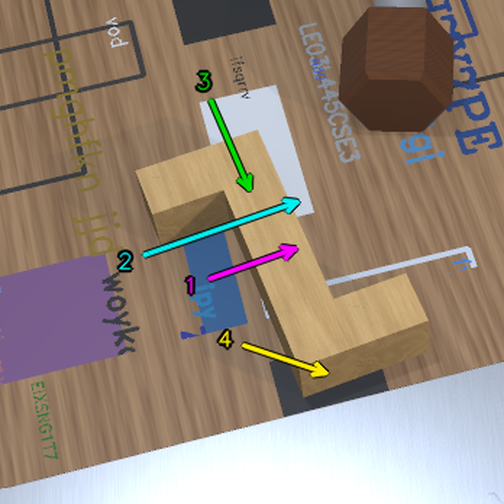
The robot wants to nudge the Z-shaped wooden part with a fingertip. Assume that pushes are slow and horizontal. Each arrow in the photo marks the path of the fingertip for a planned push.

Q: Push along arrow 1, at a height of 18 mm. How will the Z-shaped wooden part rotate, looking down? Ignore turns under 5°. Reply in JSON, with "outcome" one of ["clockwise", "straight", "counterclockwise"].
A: {"outcome": "straight"}
